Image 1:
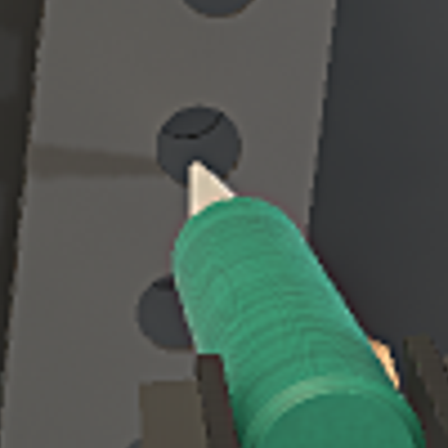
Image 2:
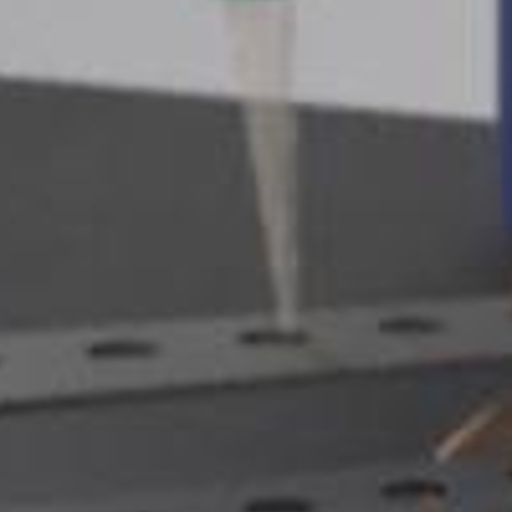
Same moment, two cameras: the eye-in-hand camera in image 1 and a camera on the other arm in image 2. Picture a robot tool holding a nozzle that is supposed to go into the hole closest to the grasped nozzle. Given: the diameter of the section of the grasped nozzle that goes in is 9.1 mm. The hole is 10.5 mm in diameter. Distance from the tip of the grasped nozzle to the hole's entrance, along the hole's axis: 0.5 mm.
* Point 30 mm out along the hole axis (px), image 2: (265, 130)
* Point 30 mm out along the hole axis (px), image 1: (216, 212)

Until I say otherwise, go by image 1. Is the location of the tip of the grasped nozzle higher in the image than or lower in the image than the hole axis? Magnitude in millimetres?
2.7 mm lower

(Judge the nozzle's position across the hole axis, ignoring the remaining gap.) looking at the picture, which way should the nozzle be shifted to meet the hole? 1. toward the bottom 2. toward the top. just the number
2

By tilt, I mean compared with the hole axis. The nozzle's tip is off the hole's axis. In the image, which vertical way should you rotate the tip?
Up

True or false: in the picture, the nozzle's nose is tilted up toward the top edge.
False
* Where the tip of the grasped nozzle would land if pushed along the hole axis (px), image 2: (290, 336)
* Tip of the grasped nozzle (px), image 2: (290, 332)
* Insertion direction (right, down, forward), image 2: [-0.04, 0.95, 0.32]
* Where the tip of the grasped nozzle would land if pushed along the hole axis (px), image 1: (196, 168)
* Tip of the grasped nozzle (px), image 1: (197, 169)
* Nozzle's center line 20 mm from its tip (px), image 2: (277, 197)
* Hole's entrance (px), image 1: (198, 147)
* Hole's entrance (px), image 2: (273, 337)
